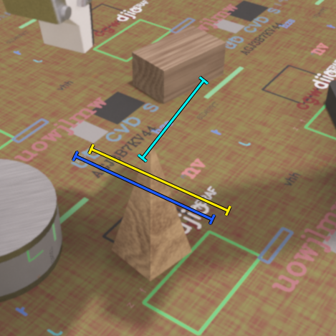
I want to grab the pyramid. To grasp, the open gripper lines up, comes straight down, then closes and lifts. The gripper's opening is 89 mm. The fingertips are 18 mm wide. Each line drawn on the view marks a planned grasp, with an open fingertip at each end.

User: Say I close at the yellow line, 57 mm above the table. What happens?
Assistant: It's held firmly, and lifts cleanly.
